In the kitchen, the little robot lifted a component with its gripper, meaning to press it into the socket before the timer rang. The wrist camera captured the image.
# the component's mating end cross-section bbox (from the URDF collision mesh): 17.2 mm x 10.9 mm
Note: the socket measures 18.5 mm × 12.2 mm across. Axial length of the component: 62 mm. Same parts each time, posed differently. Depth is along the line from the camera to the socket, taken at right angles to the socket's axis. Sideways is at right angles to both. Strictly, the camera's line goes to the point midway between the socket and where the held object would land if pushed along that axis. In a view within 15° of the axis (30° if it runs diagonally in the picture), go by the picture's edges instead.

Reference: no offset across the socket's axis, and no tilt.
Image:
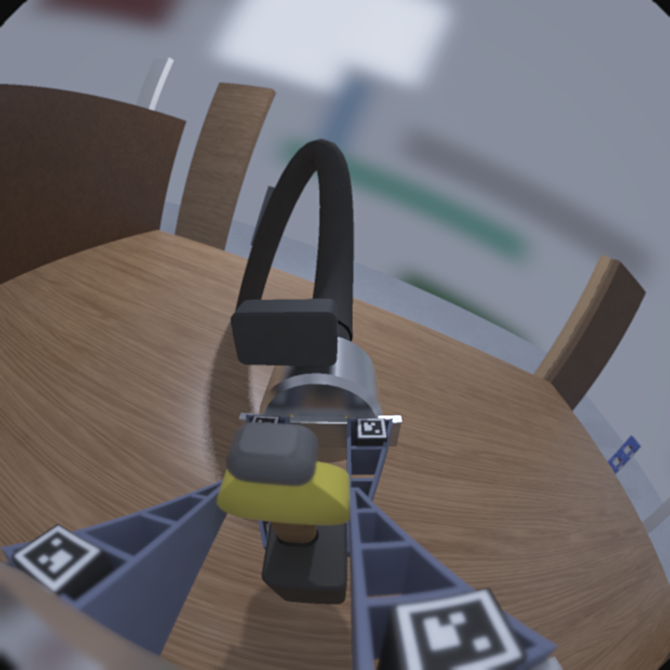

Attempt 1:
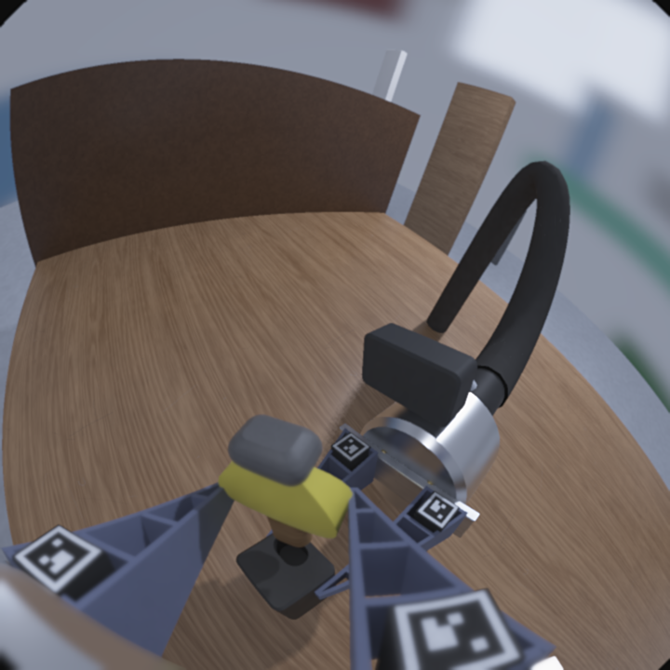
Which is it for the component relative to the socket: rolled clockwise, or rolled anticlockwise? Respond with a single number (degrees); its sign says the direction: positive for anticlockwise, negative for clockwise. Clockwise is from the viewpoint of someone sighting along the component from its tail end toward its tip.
27
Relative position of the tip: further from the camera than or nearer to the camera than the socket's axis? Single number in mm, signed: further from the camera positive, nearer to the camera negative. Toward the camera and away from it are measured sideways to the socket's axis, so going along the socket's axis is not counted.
1.1
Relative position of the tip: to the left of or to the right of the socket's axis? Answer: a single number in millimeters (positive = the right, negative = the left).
3.4
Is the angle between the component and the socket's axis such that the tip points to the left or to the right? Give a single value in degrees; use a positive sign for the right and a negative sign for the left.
-3

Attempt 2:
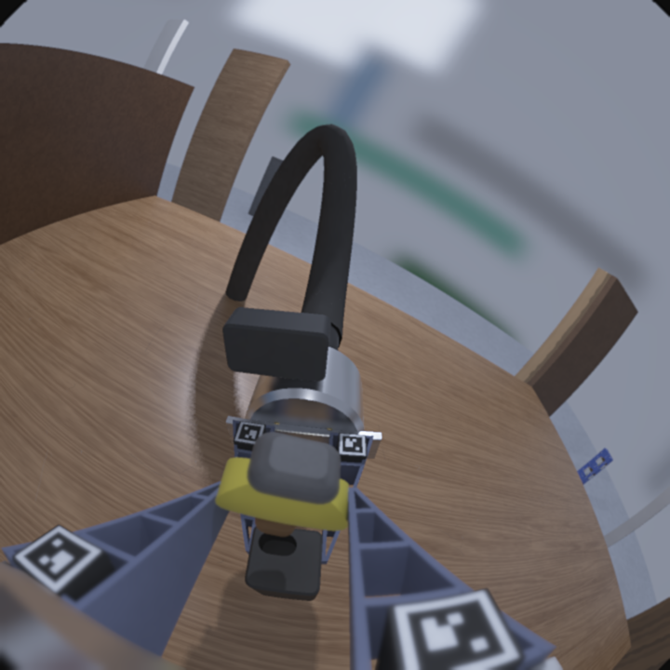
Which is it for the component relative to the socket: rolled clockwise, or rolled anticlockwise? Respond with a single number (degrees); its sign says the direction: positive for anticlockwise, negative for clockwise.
-1
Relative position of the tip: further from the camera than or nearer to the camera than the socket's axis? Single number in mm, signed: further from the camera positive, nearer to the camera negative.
4.0
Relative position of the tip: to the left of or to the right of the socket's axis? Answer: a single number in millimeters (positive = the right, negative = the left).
1.4
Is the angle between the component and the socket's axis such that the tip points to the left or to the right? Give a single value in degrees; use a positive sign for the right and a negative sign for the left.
-9

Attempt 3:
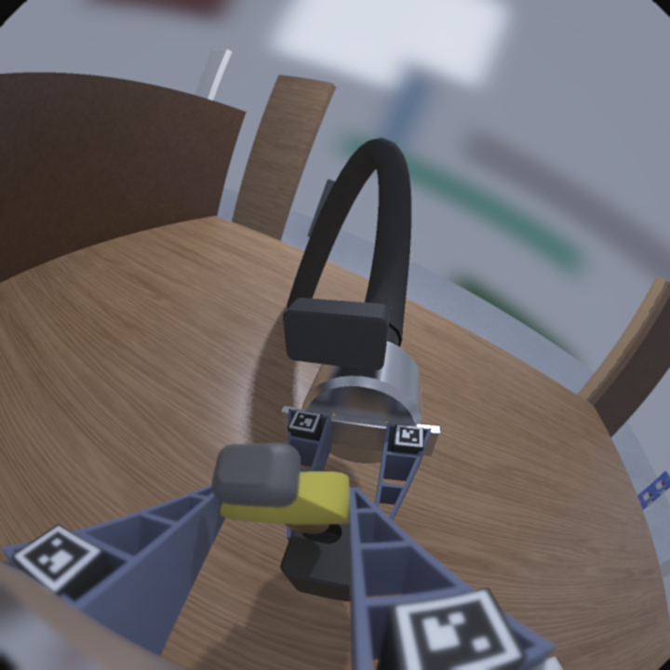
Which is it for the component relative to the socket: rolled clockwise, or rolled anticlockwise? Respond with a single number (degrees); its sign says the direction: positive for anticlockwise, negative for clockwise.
11
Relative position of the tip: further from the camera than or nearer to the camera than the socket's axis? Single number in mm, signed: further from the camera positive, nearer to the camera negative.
1.7
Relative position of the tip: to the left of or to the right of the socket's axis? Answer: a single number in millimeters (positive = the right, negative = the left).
-4.0
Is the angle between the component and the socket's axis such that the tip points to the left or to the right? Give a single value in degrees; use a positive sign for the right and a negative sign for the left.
12

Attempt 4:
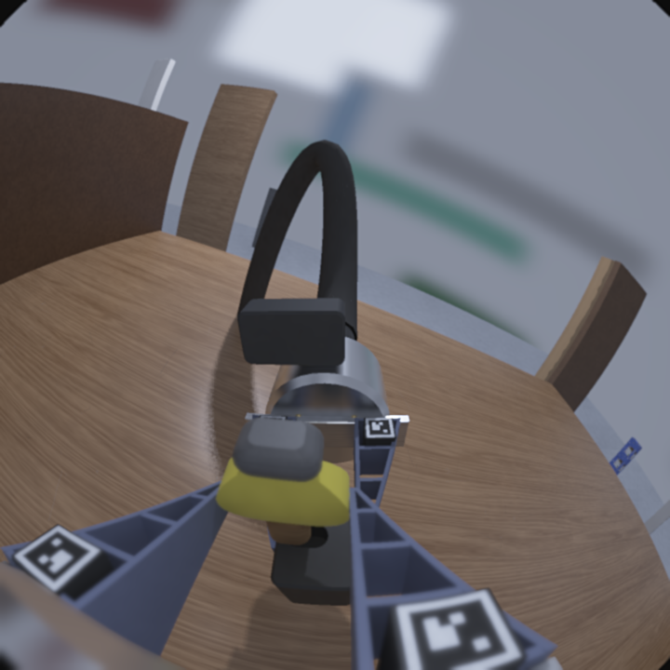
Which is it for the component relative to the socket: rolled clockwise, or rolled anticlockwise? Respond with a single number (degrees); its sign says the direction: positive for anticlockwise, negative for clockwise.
0
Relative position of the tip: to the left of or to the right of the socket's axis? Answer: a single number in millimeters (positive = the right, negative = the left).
-6.4
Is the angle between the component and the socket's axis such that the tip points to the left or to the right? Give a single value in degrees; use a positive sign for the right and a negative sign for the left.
-5

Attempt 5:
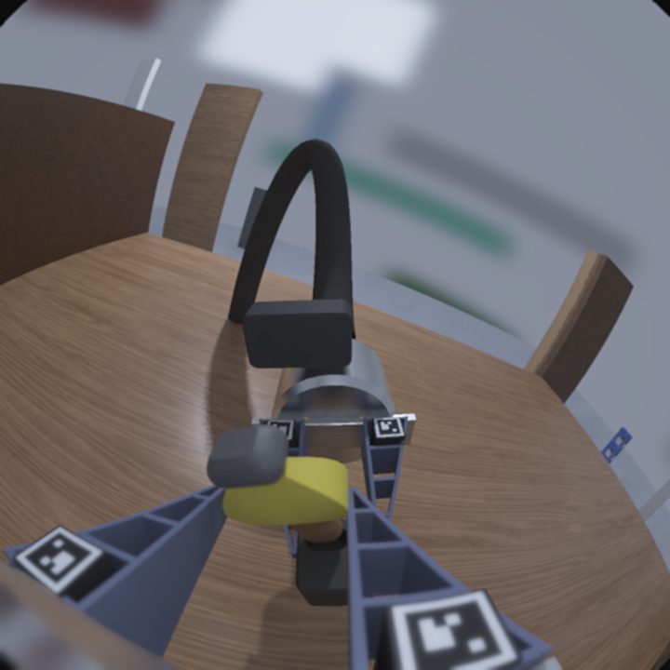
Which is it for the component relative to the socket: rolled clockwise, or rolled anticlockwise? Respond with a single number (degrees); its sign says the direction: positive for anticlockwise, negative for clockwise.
-3
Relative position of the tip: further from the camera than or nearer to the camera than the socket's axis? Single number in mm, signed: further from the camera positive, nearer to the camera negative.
1.9
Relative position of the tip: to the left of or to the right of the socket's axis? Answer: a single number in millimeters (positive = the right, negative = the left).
-1.2
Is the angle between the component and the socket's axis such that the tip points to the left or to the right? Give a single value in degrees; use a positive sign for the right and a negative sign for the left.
20

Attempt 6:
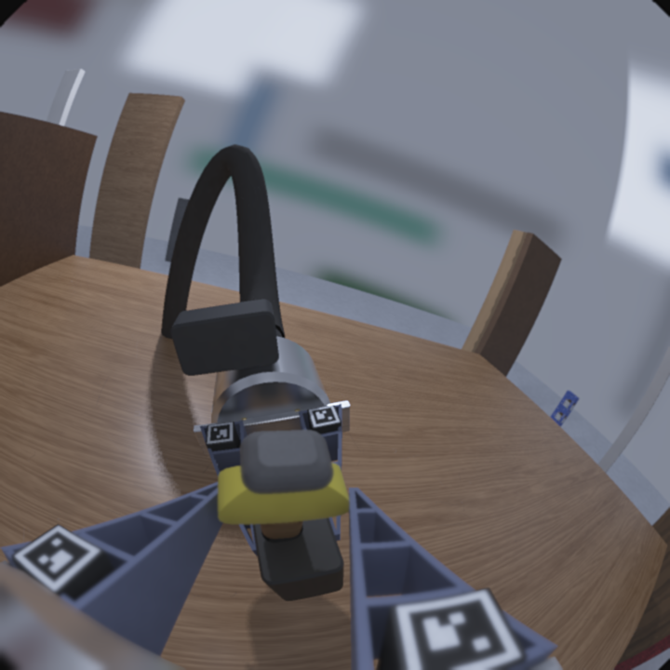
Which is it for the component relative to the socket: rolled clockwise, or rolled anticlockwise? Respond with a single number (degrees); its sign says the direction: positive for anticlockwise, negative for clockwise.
-3
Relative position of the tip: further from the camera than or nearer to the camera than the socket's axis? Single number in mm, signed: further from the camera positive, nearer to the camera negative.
-0.3
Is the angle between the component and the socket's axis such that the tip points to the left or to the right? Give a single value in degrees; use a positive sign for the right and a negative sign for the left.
-8

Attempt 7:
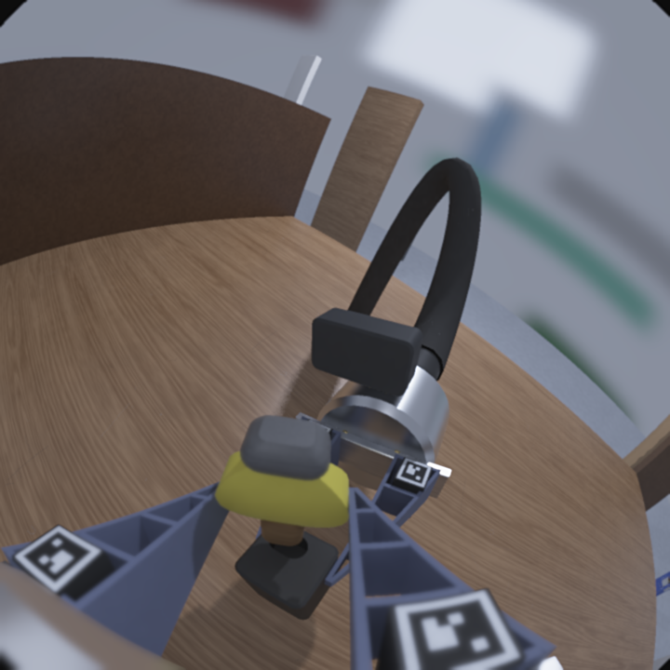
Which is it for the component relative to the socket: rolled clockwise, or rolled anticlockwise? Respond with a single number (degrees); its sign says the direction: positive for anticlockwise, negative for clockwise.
28
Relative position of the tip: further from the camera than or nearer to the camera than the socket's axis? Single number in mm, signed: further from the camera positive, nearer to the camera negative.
1.5
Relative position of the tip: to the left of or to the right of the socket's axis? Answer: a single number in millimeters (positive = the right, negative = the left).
-1.4
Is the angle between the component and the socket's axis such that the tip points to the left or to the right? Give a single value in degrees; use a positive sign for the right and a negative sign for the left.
-7
